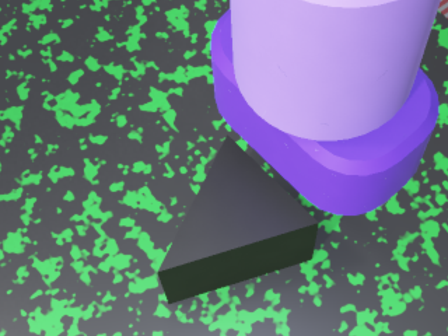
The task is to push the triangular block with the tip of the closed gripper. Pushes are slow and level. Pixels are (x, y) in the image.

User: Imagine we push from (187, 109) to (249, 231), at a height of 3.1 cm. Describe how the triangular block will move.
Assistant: It slides, and turns clockwise by about 50° (seen from above).
